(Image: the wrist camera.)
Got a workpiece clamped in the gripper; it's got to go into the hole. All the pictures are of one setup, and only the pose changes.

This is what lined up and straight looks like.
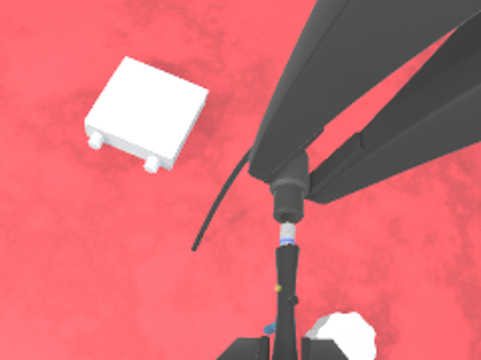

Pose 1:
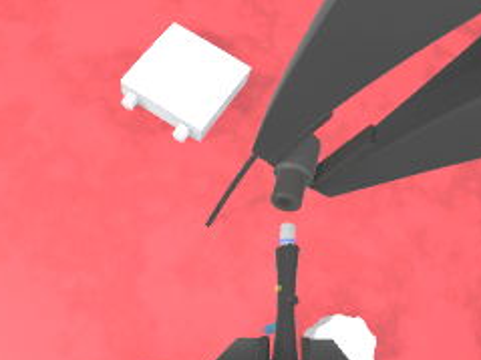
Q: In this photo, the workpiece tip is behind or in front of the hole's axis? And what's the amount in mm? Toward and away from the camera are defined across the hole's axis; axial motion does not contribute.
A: 8.2 mm behind
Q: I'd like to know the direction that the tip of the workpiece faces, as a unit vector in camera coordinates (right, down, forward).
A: [0.01, -0.89, 0.46]

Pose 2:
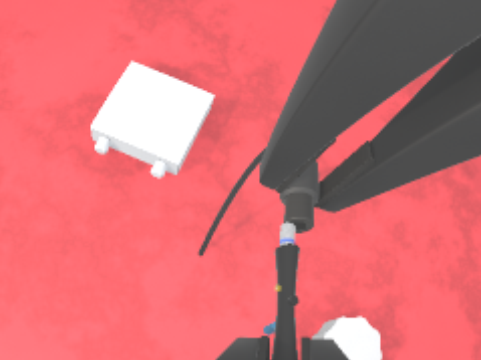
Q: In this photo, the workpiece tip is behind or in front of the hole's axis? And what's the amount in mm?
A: 2.5 mm in front
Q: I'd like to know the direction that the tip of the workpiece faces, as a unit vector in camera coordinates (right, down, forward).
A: [0.01, -0.89, 0.46]
